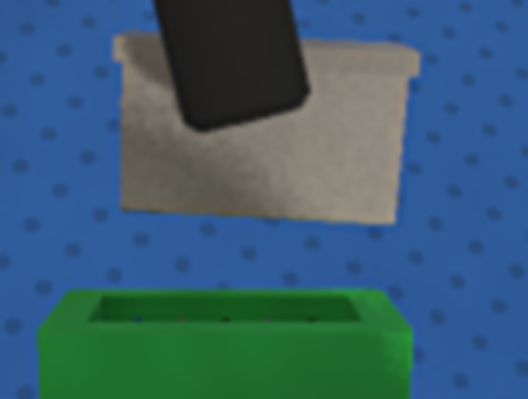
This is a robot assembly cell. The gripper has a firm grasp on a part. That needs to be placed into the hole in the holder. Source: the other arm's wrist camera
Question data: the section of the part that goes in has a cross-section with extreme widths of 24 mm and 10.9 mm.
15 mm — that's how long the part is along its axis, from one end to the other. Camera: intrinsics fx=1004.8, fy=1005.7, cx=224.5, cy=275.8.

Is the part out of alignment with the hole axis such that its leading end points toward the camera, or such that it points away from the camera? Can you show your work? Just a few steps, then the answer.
If it were straight, the part would be seen about 83° from end-on
It's seen about 77° from end-on
Its rear end leans 83 - 77 = 6° toward the camera, so its leading end points away from the camera
So: away
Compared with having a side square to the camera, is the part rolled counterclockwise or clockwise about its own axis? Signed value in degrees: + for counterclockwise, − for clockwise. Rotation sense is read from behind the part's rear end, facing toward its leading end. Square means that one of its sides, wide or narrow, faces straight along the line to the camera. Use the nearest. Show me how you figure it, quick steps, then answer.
Across its leading end, its midline runs from [126, 198] to [385, 211]
Square to the camera, that would run from [127, 198] to [386, 212]
So it's rolled about 1° counterclockwise
So: 1
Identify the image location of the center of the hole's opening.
[224, 308]
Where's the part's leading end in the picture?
[256, 205]
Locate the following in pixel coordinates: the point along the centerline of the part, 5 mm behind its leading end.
[259, 151]
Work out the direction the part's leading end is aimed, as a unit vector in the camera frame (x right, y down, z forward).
[-0.05, 0.96, 0.29]
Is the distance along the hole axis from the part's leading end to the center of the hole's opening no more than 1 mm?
no
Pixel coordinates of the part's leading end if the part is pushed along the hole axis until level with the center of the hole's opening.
[255, 309]
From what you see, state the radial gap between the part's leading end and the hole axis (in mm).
2.9
